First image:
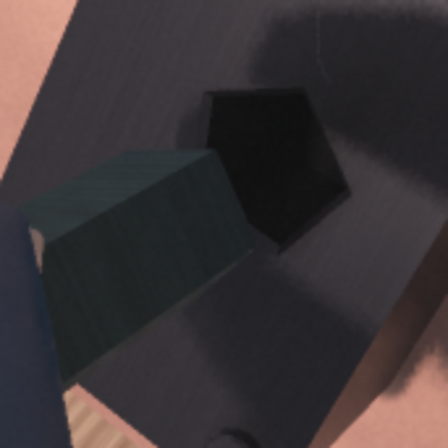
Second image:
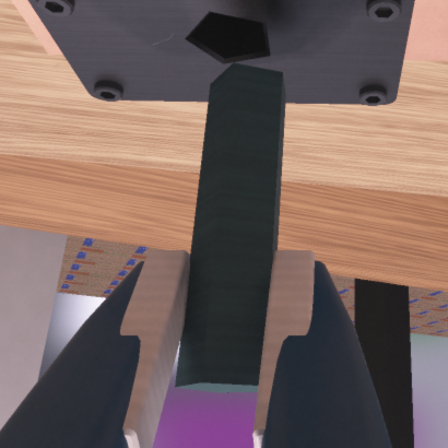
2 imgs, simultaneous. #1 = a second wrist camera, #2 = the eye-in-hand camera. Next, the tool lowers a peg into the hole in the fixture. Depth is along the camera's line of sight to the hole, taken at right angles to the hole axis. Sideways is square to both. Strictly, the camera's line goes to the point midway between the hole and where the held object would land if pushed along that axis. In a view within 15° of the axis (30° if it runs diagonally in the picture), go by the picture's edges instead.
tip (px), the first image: (180, 217)
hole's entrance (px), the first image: (263, 165)
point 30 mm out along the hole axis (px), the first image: (90, 271)
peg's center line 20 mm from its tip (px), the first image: (57, 293)
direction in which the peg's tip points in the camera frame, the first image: [0.51, -0.23, 0.83]
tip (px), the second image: (251, 84)
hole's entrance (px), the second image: (230, 39)
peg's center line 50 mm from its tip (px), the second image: (228, 351)
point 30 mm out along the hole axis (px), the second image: (216, 179)
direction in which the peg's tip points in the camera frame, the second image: [0.02, -0.90, 0.43]
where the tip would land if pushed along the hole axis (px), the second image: (254, 46)
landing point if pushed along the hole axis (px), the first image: (227, 189)

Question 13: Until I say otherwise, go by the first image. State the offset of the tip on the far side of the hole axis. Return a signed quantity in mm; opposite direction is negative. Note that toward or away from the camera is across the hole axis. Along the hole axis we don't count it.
4.9

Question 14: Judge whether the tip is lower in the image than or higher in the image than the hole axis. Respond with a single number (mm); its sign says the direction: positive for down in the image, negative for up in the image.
0.1

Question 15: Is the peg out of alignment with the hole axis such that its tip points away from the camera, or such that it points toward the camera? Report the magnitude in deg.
0.0 degrees

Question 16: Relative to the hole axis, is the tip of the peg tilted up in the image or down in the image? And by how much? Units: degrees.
0.0 degrees

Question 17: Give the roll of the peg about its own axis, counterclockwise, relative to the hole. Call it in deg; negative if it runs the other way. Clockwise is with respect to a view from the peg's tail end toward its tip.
0.0

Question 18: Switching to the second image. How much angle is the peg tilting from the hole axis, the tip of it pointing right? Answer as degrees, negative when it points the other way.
0.0
